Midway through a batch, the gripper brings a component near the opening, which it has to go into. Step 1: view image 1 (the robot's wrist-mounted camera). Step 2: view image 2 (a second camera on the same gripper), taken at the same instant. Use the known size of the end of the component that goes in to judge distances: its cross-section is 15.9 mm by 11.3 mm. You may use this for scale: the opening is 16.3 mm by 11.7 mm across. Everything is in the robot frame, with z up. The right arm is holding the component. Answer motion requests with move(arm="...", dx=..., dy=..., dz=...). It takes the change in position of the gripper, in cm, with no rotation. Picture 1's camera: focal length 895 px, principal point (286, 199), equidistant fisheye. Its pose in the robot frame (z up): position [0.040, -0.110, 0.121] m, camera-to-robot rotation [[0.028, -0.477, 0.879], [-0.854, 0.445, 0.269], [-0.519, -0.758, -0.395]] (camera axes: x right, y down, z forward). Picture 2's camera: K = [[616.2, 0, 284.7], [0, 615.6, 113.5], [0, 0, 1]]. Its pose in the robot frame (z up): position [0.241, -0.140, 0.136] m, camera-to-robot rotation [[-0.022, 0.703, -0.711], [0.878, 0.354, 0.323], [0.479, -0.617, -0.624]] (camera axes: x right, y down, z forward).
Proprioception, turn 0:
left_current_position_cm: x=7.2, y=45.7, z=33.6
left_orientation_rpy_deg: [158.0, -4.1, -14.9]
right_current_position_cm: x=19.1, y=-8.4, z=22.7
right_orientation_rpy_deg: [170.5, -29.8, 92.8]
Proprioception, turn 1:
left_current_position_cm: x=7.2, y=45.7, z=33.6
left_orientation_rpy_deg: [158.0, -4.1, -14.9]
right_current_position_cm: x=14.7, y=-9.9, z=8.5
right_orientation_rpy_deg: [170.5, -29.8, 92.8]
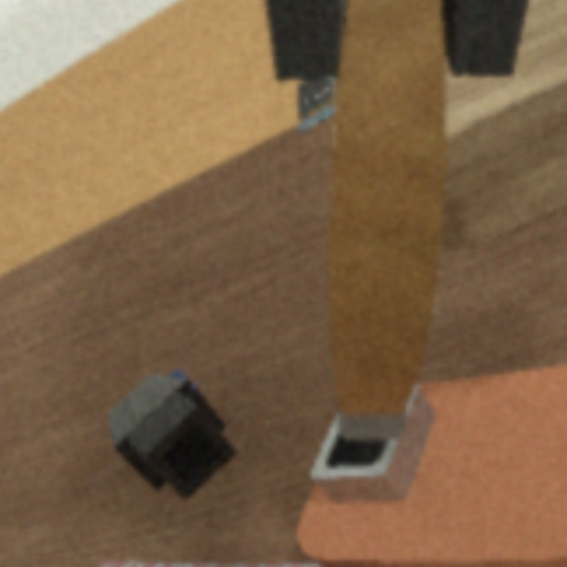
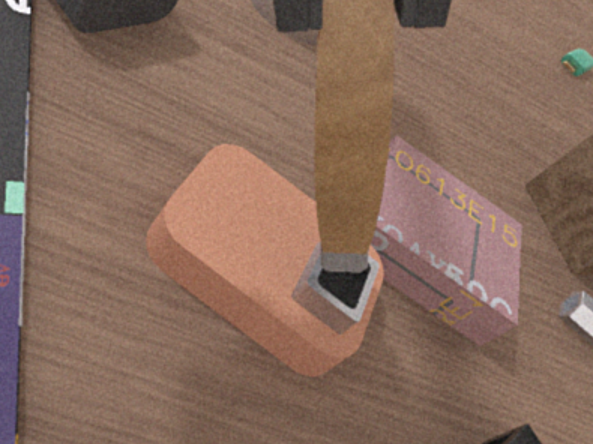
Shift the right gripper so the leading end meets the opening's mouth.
move(arm="right", dx=0.2, dy=0.4, dz=-0.6)

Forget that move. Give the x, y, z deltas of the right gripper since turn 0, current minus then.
x=-4.4, y=-1.5, z=-14.2

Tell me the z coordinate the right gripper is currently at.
8.5 cm

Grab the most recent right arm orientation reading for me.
[170.5, -29.8, 92.8]

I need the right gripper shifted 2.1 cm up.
move(arm="right", dx=0.0, dy=0.0, dz=2.1)
